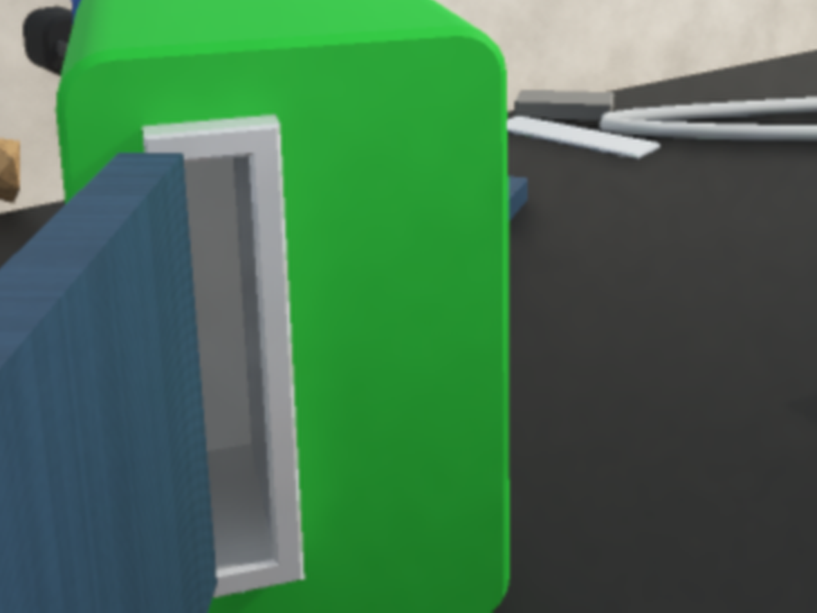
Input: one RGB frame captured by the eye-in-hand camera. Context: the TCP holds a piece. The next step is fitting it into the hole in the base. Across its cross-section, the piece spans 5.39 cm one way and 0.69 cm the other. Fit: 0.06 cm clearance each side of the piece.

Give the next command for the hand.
Tilt the piece's back end 18.1° right, pivoting on its leading end. Move the piece 7 mm right and 6 mm away from the camera. Then push it straight in.
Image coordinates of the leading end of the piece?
(171, 378)
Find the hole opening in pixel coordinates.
(229, 374)
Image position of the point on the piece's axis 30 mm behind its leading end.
(72, 558)
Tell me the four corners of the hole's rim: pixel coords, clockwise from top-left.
(179, 164), (249, 157), (274, 562), (210, 574)
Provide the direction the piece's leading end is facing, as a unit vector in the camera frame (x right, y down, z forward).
[0.02, -0.26, 0.97]
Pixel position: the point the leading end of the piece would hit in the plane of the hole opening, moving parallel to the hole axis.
(168, 341)
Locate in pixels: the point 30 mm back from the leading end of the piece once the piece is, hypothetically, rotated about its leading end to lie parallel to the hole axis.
(183, 541)
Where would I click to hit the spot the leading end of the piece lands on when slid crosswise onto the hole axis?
(236, 412)
